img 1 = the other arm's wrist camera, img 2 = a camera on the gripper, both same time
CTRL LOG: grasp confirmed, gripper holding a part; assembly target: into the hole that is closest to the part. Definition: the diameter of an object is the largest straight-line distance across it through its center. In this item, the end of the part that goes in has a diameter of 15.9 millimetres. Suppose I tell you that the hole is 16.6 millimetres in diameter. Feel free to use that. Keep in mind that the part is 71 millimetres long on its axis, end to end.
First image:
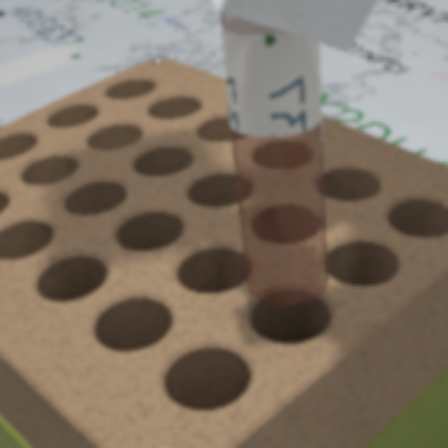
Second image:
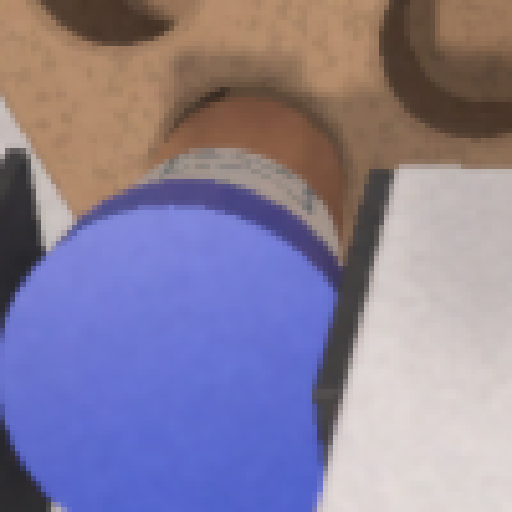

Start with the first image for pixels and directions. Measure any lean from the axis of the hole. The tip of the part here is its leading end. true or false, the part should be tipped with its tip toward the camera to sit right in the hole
false
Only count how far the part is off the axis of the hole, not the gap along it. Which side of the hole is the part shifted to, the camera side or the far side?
The far side, 0.9 mm.
